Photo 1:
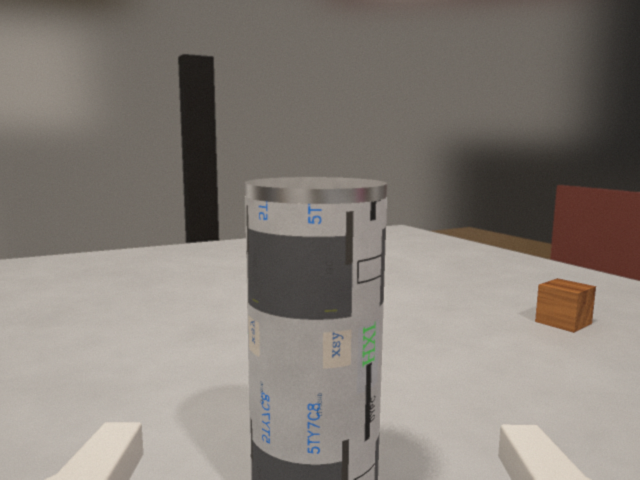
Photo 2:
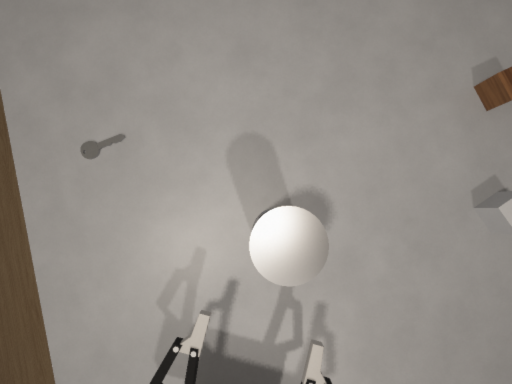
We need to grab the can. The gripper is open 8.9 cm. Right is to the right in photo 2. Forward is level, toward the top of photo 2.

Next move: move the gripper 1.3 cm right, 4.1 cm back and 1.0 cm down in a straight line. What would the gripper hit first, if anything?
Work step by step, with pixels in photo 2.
Path of the gripper's tip: [261, 327] to [275, 370]
Height above the table: 7.6 cm to 6.6 cm
Nothing is in the way.
Answer: Nothing
